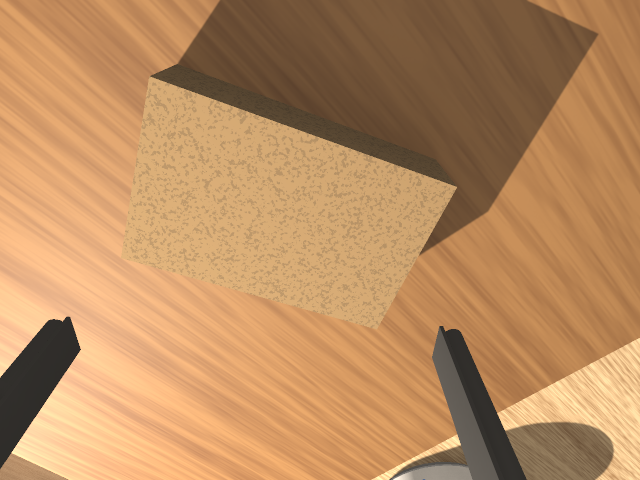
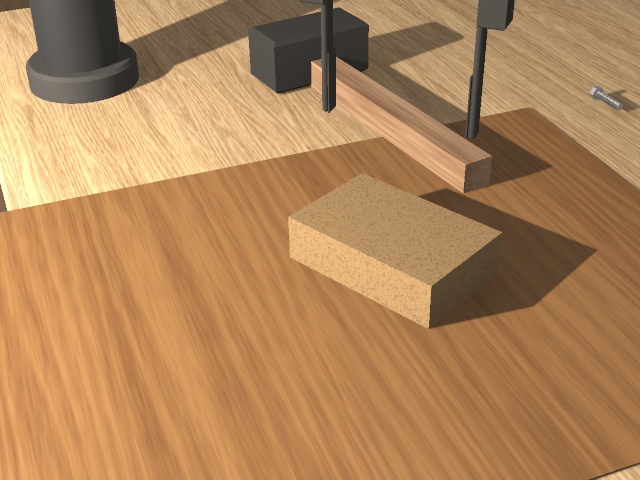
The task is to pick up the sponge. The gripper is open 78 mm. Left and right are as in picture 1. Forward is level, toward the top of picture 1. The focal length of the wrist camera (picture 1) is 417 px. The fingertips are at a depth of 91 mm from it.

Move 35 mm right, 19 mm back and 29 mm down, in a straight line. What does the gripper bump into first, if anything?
Nothing
